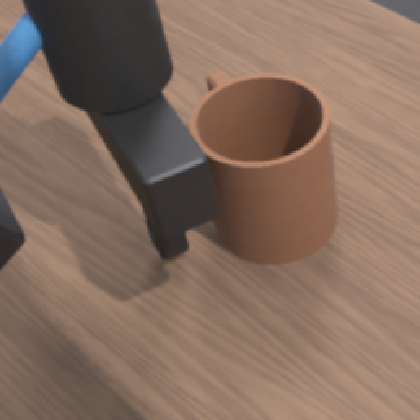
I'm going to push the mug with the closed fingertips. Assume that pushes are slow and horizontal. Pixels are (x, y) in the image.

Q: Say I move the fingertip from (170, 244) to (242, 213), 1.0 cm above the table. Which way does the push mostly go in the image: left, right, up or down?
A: right

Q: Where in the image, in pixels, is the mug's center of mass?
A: (265, 172)

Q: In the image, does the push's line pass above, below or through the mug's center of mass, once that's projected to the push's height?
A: Through it

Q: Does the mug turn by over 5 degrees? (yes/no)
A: no
